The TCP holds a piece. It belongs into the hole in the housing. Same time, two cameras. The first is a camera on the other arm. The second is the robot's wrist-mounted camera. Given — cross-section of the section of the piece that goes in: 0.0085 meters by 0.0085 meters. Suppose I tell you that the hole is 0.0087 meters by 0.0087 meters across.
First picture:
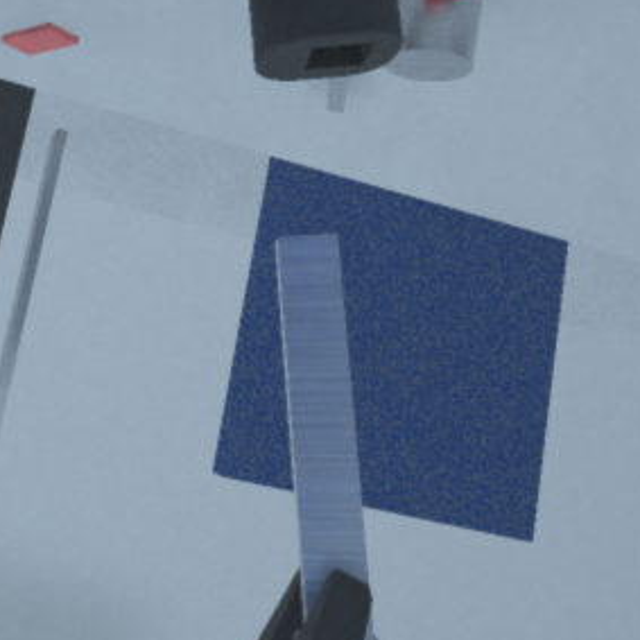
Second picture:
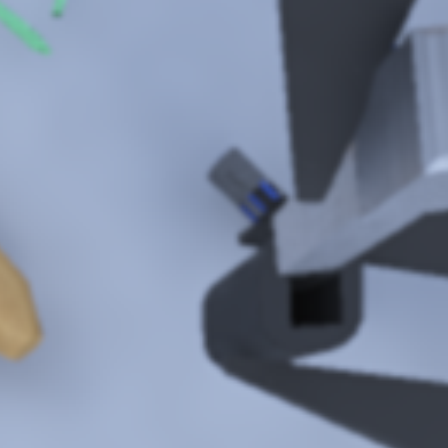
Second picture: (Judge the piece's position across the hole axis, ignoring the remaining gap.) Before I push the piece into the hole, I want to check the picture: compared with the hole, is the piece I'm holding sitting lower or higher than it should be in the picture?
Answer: higher

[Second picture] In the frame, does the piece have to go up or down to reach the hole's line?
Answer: It has to go down in the frame.

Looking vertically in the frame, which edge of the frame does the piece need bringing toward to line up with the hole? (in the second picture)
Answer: The bottom edge

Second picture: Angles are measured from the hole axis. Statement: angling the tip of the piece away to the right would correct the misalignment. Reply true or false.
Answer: false

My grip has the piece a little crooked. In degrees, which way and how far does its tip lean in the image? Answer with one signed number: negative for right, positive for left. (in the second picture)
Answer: -2°

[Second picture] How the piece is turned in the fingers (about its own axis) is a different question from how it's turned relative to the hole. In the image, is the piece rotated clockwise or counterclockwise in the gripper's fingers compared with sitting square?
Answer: counterclockwise

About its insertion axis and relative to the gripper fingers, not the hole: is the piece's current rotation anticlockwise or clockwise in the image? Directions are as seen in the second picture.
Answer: anticlockwise

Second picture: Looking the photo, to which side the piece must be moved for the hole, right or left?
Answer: Right
